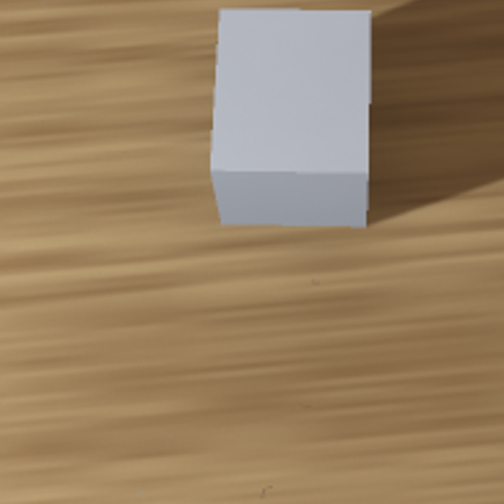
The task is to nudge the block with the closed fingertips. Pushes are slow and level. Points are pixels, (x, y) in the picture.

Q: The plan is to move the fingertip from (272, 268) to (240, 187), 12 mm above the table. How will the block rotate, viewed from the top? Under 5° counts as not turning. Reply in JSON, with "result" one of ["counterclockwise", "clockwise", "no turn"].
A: {"result": "clockwise"}
